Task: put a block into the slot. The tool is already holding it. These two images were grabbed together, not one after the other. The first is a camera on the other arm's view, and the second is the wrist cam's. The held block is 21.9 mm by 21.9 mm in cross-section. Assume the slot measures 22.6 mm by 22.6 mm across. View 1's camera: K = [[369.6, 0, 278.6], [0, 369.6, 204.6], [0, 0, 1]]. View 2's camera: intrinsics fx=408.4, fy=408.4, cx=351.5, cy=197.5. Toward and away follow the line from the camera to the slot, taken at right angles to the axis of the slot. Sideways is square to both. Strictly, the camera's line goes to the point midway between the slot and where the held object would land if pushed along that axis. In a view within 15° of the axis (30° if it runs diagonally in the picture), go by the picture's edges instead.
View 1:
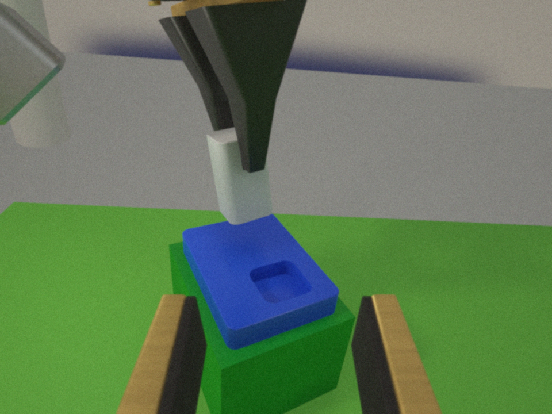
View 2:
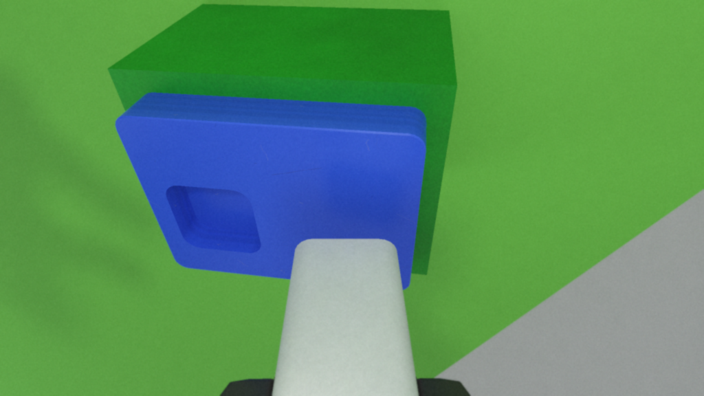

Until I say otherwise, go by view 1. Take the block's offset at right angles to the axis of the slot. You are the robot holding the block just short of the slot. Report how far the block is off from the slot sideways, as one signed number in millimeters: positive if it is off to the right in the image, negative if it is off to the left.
-18.1 mm
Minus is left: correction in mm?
18.1 mm
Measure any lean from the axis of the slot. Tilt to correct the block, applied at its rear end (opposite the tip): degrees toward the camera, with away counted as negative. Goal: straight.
5.2°
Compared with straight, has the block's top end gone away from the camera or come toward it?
Away
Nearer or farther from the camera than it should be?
farther
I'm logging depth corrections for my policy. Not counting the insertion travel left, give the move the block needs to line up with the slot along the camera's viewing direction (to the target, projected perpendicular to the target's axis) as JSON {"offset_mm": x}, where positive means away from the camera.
{"offset_mm": -32.3}
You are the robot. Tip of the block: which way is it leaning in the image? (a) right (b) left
a
